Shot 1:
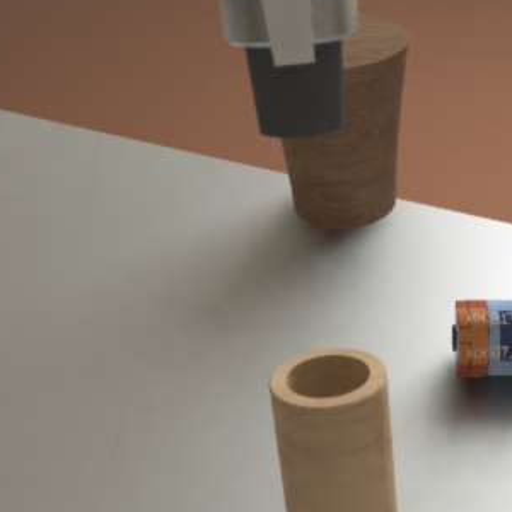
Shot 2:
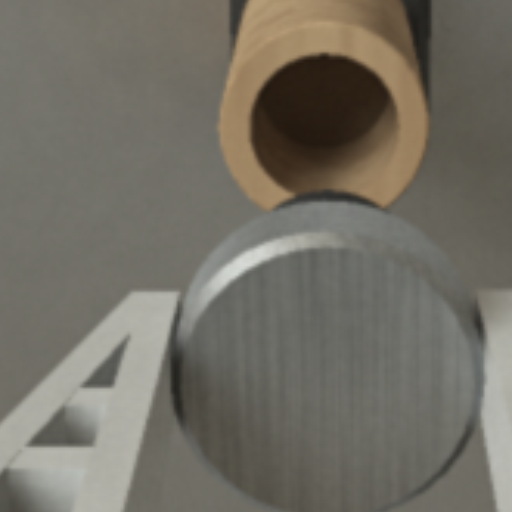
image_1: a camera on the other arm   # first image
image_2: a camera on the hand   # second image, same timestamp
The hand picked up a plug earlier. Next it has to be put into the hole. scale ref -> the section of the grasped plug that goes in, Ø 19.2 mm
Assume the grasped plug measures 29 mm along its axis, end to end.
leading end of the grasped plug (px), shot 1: (302, 128)
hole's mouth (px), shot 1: (328, 375)
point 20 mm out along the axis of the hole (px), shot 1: (320, 299)
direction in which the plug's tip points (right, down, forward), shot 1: [0.06, 0.93, 0.36]
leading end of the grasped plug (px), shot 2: (327, 274)
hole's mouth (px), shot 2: (324, 128)
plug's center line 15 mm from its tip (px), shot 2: (327, 328)
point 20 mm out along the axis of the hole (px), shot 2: (324, 168)
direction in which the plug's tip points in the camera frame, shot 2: [0.03, -0.39, 0.92]
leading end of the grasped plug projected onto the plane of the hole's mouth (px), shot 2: (327, 128)
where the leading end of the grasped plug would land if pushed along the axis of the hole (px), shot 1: (328, 376)
